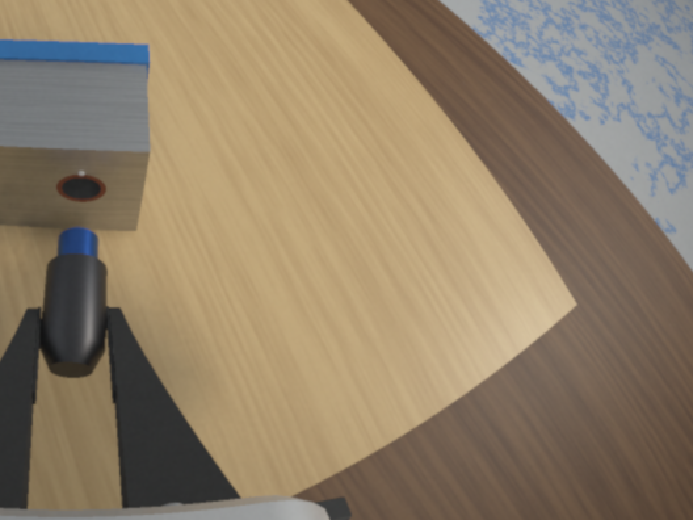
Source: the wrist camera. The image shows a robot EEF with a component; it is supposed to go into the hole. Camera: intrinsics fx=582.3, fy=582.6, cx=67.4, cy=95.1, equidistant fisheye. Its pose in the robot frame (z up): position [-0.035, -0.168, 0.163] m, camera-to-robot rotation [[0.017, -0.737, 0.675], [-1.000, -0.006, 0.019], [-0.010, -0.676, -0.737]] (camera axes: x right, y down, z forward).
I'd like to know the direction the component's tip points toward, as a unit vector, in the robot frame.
[0.99, -0.04, -0.12]
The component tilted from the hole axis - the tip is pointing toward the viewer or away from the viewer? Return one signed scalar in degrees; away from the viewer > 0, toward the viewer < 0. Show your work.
If it were straight, the component would be seen about 61° from end-on
It's seen about 54° from end-on
Its tail end leans 61 - 54 = 7° toward the viewer, so its tip points away from the viewer
Final answer: 7
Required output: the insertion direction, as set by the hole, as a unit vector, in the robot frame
[1.00, -0.04, 0.00]
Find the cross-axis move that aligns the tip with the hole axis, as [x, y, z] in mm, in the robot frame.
[0.0, 0.0, 0.0]
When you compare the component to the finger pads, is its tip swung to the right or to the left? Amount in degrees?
3° right
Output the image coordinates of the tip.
(78, 235)
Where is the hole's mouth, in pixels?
(81, 188)
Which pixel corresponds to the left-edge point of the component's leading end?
(64, 234)
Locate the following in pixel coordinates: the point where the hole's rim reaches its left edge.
(61, 187)
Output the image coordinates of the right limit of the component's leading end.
(92, 235)
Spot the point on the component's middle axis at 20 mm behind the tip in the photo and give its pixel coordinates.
(75, 285)
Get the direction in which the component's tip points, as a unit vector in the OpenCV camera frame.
[0.06, -0.65, 0.76]
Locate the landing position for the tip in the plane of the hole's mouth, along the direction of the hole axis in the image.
(81, 188)
